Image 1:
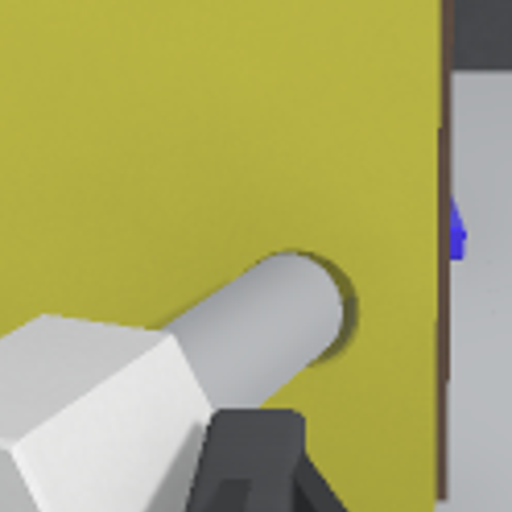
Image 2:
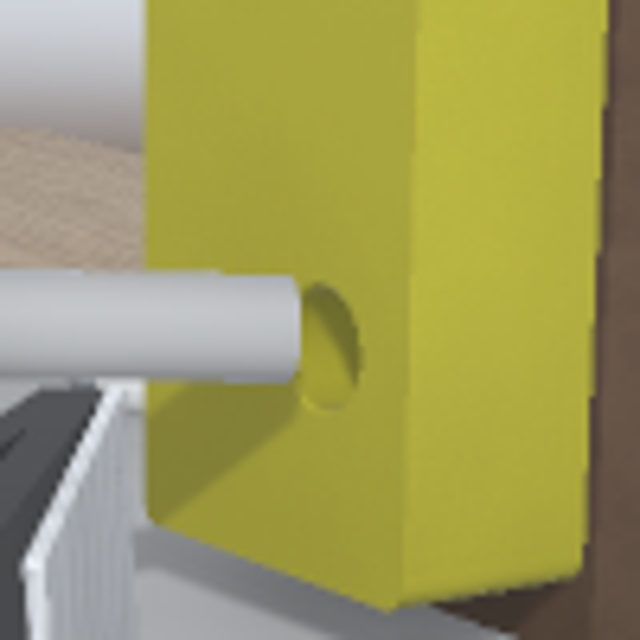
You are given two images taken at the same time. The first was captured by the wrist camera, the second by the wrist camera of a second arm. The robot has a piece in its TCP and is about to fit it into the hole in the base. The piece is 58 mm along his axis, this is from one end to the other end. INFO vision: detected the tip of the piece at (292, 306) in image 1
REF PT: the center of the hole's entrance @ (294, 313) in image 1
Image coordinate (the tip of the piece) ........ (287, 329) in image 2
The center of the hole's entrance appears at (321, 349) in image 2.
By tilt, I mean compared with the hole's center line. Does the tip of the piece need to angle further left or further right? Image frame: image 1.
Further left
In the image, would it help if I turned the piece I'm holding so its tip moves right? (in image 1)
No
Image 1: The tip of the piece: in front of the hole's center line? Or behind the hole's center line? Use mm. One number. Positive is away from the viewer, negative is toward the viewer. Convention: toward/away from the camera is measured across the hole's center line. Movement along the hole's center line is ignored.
-2.4
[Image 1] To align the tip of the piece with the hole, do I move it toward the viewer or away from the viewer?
Away
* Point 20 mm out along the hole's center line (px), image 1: (278, 395)
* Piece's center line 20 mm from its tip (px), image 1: (200, 376)
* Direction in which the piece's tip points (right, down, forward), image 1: [0.34, -0.12, 0.93]
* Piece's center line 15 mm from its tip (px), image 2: (140, 326)
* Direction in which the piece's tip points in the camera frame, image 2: [0.94, -0.02, 0.34]
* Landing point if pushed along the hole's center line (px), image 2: (322, 325)
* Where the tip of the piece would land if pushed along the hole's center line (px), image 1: (295, 290)
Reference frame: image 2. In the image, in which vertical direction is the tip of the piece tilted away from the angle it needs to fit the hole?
Down
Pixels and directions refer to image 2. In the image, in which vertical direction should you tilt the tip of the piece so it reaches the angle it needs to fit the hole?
Up
